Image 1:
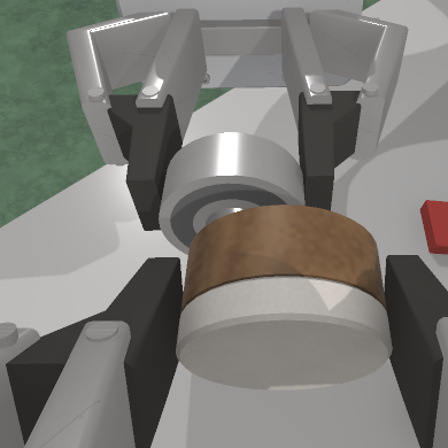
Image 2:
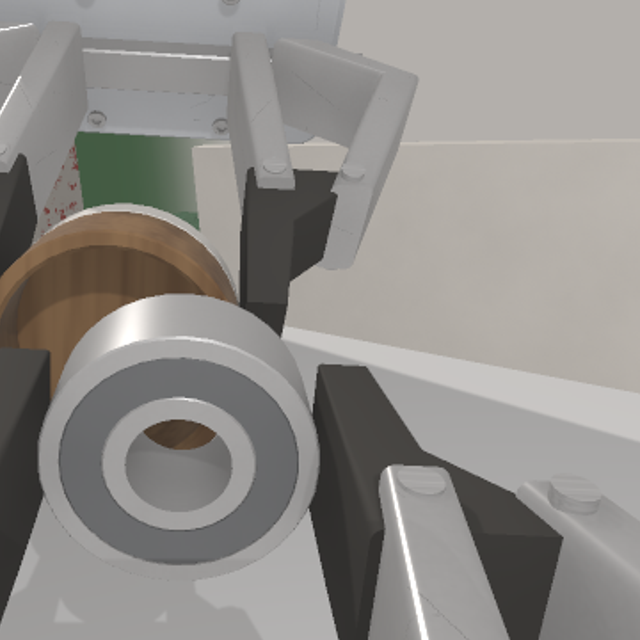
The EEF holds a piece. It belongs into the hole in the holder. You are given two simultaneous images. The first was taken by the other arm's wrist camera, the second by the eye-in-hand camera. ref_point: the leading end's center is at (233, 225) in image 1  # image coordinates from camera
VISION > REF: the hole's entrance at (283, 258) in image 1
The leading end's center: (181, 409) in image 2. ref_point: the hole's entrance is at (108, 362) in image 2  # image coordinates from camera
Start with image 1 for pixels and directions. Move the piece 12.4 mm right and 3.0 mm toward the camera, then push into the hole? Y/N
No. Swing the piece's back end 4.0° toward the camera, pivoting on its leading end. Then make that move, and guide it straight in.
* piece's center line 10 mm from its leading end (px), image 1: (235, 195)
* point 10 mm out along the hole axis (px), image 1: (283, 223)
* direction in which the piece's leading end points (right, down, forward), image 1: [0.04, 0.75, -0.66]
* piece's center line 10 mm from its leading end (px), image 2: (179, 446)
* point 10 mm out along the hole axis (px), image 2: (98, 387)
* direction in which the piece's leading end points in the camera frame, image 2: [0.00, -0.30, 0.95]
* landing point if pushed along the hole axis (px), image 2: (184, 379)
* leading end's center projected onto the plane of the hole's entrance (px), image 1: (231, 263)
